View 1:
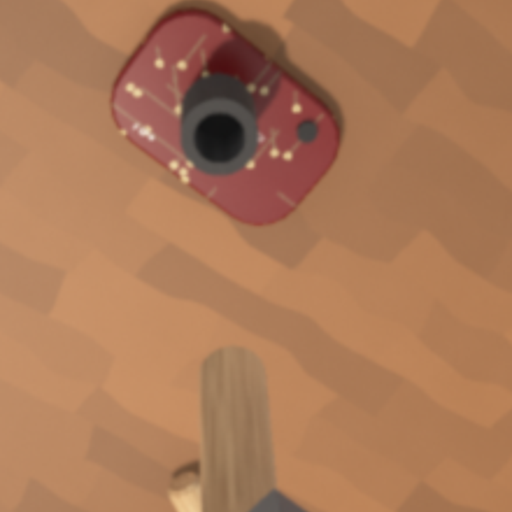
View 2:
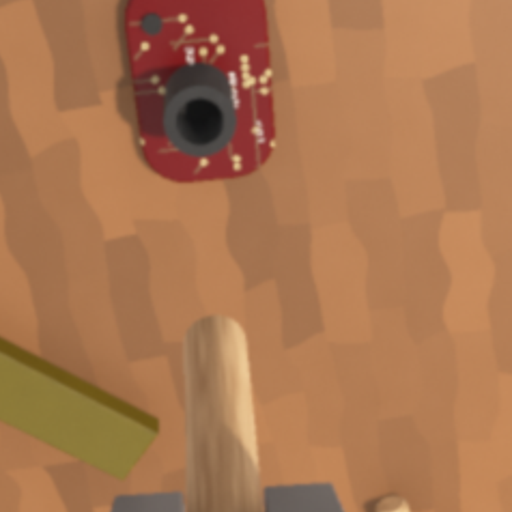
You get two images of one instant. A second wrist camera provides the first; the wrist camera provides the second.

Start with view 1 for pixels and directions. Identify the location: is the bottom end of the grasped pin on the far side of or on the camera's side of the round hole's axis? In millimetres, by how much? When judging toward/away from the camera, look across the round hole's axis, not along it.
0.1 mm to the far side
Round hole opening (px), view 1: (219, 138)
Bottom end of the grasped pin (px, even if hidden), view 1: (232, 372)
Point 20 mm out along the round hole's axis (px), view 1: (222, 179)
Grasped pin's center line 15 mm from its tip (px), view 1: (235, 434)
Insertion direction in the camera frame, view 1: [-0.03, -0.58, 0.82]
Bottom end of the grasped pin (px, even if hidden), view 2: (214, 338)
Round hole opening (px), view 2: (200, 122)
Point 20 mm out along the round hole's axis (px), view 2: (202, 160)
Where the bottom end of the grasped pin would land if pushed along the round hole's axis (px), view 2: (201, 122)
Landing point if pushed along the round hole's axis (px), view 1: (218, 138)
